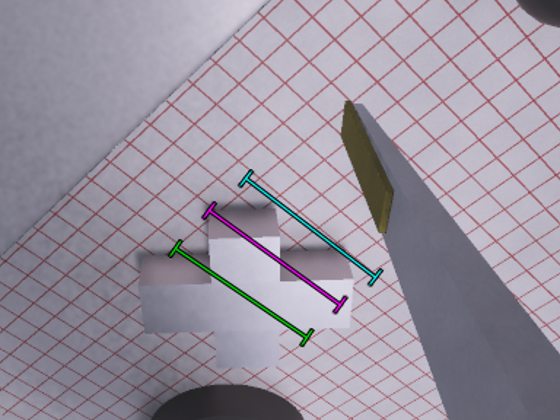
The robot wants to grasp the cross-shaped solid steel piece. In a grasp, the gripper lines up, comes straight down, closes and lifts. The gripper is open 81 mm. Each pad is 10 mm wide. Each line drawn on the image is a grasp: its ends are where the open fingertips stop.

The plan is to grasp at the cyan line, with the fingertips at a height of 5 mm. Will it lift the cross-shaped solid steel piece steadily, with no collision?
No
